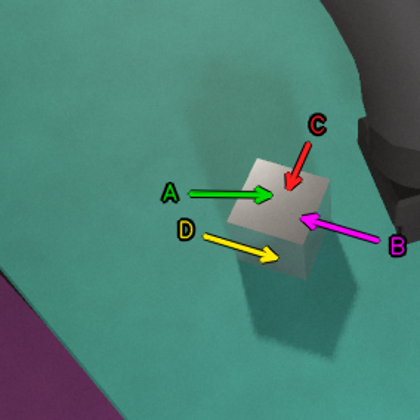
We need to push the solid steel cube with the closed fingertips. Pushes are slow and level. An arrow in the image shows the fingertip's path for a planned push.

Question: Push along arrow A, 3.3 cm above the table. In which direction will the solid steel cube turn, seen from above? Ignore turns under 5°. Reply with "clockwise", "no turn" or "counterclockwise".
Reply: clockwise
